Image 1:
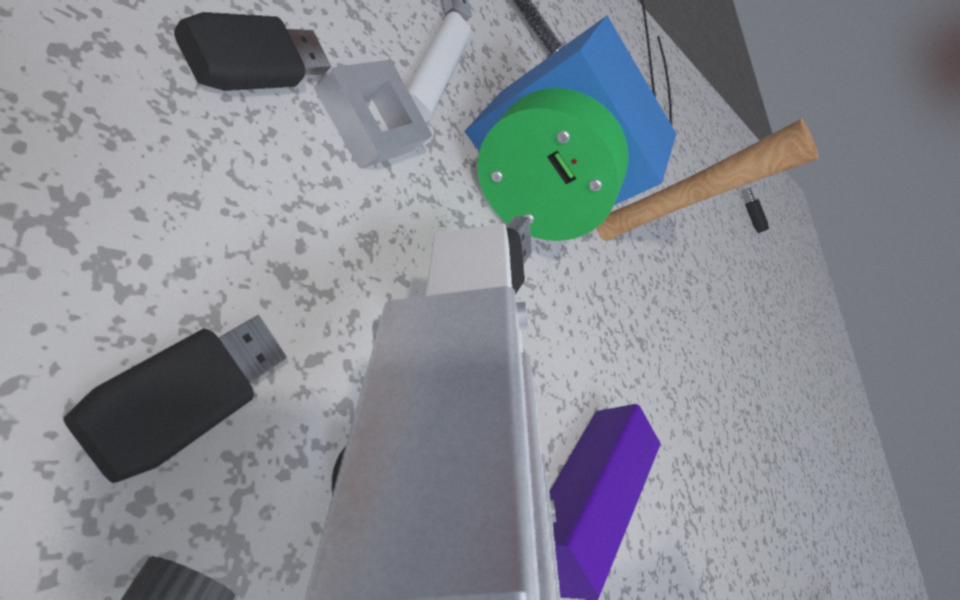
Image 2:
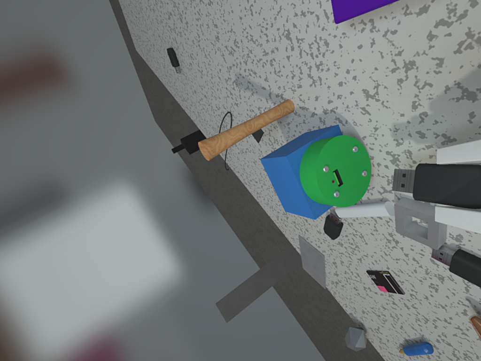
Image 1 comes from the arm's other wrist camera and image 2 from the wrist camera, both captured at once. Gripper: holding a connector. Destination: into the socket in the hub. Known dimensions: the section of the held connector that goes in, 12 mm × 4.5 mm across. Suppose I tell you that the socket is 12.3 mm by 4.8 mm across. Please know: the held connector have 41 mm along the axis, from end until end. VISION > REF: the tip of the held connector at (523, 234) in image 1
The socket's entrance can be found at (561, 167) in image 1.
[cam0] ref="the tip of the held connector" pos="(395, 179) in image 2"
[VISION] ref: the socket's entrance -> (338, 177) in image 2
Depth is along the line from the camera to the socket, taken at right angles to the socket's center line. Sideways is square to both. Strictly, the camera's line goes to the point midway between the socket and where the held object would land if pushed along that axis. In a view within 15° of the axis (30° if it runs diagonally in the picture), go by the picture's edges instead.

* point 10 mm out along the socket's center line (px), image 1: (553, 181)
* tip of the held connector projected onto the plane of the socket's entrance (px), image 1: (561, 167)
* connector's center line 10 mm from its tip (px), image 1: (510, 252)
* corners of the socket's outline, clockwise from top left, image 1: (546, 156), (557, 150), (577, 179), (565, 185)
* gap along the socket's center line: 42.1 mm
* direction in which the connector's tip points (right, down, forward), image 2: [-0.41, -0.10, 0.90]
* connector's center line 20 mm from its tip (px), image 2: (437, 183)
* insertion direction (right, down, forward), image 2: [-0.38, -0.03, 0.92]
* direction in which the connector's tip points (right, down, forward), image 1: [0.41, -0.57, 0.71]
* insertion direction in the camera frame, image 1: [0.37, -0.62, 0.69]
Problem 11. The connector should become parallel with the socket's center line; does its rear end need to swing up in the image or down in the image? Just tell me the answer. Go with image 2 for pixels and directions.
up
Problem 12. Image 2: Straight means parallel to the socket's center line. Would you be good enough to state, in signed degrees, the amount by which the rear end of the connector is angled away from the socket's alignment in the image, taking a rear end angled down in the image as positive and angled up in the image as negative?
+3°
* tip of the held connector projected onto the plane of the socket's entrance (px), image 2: (337, 178)
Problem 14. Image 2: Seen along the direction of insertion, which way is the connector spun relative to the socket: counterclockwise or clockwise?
It's spun clockwise.
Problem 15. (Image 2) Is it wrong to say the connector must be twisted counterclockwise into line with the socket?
No
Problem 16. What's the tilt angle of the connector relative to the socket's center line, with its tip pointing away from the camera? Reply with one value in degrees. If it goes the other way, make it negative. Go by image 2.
-2
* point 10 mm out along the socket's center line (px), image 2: (349, 178)
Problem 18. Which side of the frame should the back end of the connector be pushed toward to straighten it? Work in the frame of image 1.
Right
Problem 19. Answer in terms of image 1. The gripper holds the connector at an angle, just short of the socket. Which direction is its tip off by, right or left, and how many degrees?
Right, 4 degrees
